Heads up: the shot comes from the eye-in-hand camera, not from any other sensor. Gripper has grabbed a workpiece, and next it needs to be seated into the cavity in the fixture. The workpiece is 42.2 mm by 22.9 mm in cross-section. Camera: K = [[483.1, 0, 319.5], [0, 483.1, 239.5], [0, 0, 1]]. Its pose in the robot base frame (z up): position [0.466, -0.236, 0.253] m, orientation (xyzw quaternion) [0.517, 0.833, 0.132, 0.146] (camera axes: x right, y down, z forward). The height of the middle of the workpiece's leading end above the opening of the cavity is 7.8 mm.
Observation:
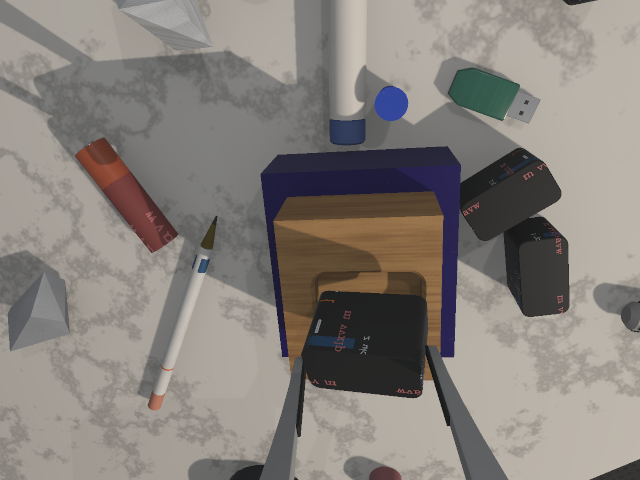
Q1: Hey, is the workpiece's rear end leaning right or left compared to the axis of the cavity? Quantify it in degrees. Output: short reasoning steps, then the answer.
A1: Leading end at [373, 312]
20 mm back along its center line: [365, 352]
If it were straight, that would be at [373, 340]
The difference has a component of 7.9 px left
At about 2.75 px/mm, that's 7.9 / 2.75 = 2.9 mm
Its rear end leans asin(2.9 / 20) = 8° that way, so its leading end points right
Final answer: 8° left
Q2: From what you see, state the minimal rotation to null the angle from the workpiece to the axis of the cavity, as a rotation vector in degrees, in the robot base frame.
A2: [1, -20, 0]
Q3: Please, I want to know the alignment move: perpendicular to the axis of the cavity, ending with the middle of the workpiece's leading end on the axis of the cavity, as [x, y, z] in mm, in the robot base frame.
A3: [0.5, -2.4, 0.0]
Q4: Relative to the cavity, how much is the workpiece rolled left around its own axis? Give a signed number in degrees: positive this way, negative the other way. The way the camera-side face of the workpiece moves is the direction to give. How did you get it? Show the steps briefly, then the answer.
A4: Across its leading end, its midline runs from [324, 309] to [426, 315]
Matched to the cavity, that would run from [324, 307] to [426, 317]
So it's rolled about 3° left
Final answer: +3
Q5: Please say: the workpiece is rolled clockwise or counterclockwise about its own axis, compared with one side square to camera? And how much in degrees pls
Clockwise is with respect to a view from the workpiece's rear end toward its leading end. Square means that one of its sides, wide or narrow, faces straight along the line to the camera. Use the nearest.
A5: 14° counterclockwise
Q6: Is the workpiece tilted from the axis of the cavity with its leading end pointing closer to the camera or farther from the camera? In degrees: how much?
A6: 18° closer
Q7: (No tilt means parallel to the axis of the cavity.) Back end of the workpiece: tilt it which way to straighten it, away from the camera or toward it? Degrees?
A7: Toward the camera, 18°
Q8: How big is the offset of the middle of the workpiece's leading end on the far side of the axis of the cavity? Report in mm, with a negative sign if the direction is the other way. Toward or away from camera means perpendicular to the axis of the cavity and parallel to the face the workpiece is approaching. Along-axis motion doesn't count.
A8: +0.6
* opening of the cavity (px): [368, 301]
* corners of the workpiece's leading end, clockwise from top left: [319, 290], [425, 295], [427, 334], [328, 327]
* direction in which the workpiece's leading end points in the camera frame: [0.24, -0.63, 0.74]
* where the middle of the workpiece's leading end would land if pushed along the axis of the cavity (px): [374, 302]
